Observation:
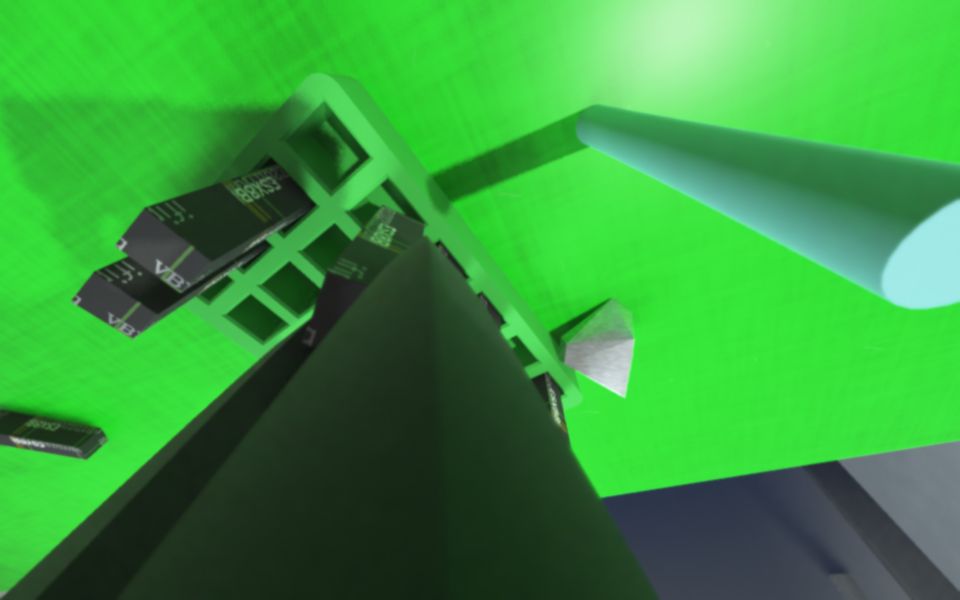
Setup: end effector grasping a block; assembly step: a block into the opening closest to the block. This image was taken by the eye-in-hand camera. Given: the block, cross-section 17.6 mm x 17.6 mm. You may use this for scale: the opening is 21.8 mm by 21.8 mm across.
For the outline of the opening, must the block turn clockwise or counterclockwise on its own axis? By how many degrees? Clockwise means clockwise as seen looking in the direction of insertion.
Clockwise, 27°

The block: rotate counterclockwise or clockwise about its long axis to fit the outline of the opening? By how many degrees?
Clockwise, 27°

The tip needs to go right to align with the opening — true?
No

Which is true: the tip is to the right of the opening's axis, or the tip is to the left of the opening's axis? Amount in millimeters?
Right, 3.8 mm

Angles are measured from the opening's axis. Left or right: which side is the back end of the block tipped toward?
Right

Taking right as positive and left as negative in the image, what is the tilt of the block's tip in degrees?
-10°

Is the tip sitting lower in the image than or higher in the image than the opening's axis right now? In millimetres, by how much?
Lower, 5.8 mm

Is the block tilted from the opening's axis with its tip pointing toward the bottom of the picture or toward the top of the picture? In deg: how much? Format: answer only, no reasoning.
Down, 7°

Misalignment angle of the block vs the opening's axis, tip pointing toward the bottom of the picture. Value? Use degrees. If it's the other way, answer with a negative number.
7

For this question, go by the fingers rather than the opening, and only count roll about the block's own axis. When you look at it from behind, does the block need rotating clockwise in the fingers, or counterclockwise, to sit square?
clockwise

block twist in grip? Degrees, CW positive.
-27°
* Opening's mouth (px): x=386, y=217
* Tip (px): x=396, y=234
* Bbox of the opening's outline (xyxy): [348, 178, 424, 252]
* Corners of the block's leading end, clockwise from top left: x=382, y=204, x=424, y=223, x=408, y=261, x=367, y=244
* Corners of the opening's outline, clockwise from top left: x=348, y=211, x=386, y=178, x=424, y=224, x=386, y=252
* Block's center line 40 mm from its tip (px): x=381, y=268
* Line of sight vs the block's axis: 16°
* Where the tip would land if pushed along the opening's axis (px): x=397, y=231
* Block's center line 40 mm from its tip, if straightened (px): x=361, y=283
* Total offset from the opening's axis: 7.0 mm
